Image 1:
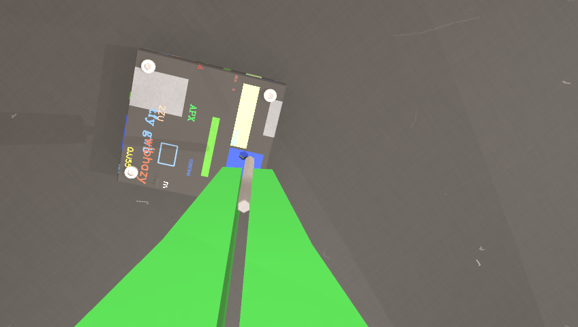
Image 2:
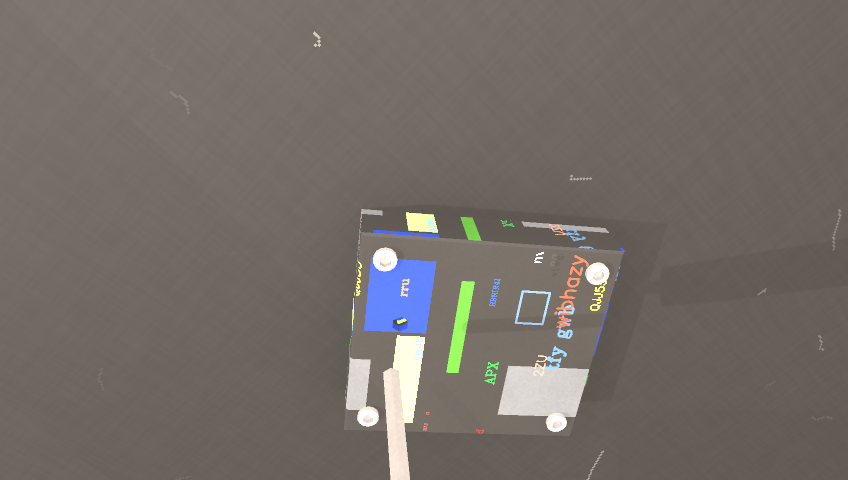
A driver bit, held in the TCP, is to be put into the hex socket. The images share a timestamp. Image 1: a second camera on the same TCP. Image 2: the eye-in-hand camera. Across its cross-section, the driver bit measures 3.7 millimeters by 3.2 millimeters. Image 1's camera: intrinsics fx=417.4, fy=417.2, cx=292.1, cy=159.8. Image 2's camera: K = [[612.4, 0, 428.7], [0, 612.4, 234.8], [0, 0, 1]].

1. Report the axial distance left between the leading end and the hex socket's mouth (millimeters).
14.8
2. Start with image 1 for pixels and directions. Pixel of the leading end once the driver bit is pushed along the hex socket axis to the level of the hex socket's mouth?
(250, 151)
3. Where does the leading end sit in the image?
(250, 160)
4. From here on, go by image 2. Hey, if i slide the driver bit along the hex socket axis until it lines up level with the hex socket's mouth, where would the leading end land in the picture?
(388, 332)
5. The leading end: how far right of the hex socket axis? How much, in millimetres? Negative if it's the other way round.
-2.8
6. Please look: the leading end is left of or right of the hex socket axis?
left
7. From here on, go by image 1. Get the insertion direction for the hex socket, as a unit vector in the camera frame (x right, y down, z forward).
[-0.08, -0.25, 0.96]
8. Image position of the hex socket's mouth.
(243, 155)
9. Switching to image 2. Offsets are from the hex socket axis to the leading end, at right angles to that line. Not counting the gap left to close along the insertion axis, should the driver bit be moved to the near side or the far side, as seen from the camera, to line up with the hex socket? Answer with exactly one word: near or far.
near
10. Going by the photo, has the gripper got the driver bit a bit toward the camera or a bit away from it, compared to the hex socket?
A bit away from the camera, 2.0 mm.
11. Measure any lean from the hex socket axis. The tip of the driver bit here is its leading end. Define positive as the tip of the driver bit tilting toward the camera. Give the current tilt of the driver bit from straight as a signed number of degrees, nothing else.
2
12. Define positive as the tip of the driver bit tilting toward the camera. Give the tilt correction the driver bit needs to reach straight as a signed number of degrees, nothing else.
-2
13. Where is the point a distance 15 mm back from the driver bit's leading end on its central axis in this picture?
(395, 428)
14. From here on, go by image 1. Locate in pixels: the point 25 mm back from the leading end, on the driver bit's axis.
(247, 177)
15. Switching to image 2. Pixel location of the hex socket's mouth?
(400, 324)
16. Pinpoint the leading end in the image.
(391, 374)
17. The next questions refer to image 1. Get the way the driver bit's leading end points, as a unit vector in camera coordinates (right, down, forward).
[-0.07, -0.22, 0.97]
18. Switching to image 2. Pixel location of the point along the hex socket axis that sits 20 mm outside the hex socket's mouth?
(405, 381)
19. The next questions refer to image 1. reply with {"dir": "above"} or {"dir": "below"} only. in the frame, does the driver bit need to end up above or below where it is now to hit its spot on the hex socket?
{"dir": "below"}
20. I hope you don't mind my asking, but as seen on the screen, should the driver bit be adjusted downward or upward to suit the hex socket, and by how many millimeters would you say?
Downward, 1.8 mm
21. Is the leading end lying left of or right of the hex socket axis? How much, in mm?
2.9 mm right
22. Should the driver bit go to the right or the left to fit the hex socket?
It should go to the left.
